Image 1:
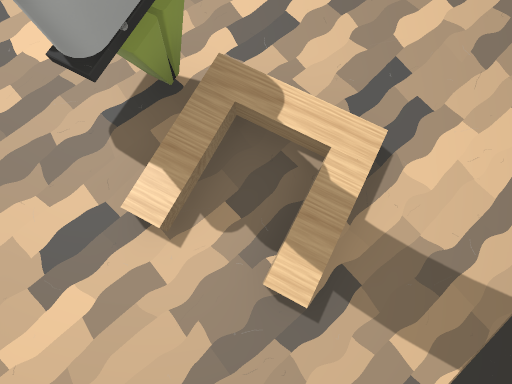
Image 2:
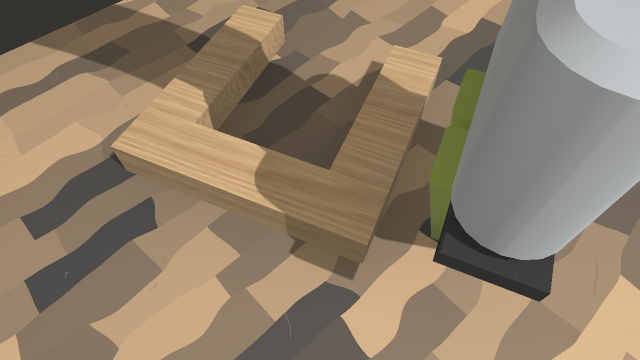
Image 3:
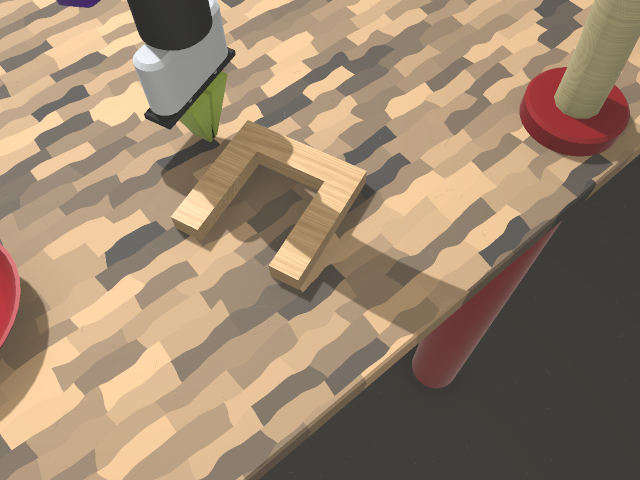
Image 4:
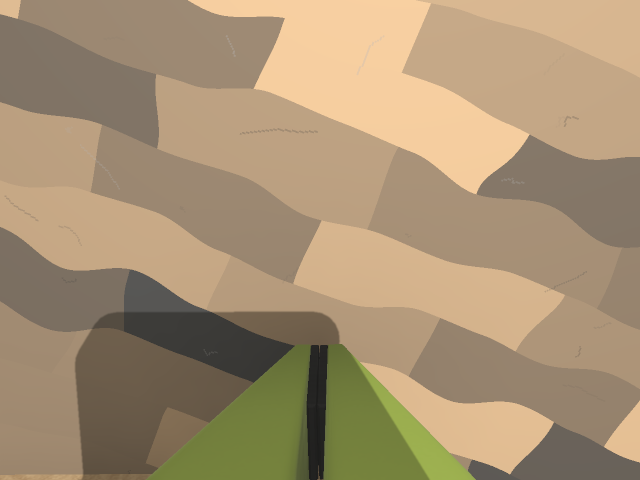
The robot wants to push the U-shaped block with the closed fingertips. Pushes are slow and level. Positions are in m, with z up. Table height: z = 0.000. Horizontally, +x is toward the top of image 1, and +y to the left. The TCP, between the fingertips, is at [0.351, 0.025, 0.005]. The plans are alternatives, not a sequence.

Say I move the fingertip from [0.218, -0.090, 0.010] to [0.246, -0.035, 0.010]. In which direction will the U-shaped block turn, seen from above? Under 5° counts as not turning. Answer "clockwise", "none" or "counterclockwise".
clockwise

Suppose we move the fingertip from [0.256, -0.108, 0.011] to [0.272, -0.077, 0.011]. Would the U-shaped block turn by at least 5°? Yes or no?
No

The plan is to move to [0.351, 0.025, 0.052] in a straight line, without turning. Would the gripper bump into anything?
No.

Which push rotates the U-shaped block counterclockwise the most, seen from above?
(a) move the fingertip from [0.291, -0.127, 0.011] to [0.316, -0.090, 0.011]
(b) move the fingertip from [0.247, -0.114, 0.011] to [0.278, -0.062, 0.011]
(a)

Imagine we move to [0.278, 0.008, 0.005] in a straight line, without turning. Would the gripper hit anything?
Yes.
